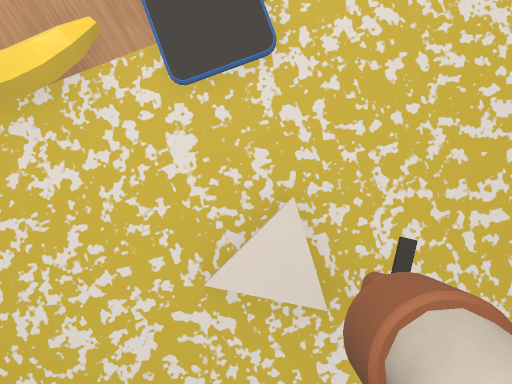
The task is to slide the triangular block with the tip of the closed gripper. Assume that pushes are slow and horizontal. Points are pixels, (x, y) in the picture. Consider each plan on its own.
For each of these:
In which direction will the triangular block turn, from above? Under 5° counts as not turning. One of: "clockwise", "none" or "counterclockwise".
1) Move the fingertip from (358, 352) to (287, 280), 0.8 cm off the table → counterclockwise
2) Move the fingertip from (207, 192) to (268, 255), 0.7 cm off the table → none
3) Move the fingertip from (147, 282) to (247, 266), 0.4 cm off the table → counterclockwise
